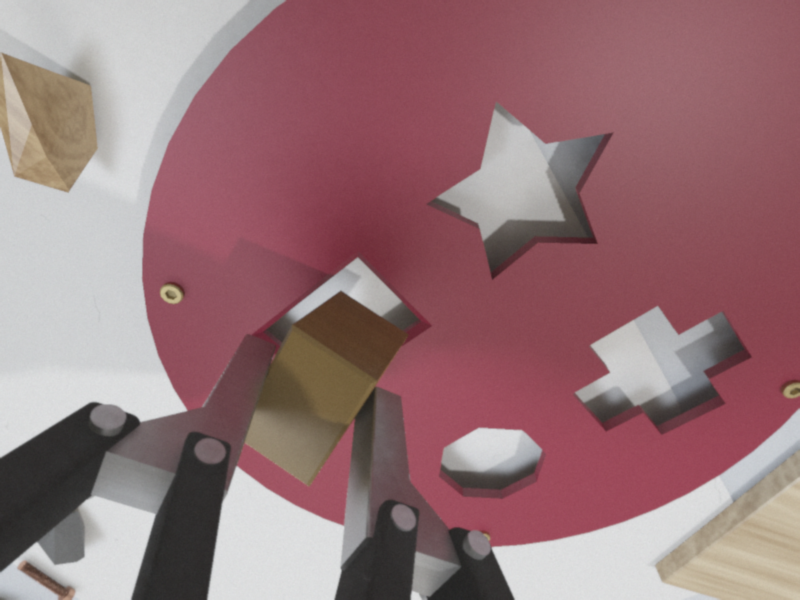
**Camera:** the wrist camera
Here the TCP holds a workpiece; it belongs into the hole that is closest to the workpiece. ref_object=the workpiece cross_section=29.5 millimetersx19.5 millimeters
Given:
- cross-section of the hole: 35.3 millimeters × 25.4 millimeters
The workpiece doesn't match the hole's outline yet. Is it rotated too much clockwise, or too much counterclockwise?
It's rotated too much counterclockwise.

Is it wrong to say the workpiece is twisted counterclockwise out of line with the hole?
No

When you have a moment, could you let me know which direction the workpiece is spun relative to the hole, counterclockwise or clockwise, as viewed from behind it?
Counterclockwise

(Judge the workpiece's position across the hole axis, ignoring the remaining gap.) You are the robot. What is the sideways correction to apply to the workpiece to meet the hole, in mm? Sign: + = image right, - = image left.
-2.6 mm

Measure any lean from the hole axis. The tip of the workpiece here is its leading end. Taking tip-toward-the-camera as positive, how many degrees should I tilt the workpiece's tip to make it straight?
15 degrees

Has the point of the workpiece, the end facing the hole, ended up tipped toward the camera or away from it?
Away from it

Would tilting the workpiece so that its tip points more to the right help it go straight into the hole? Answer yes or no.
no

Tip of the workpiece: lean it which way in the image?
Left

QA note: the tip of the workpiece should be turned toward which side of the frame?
Left
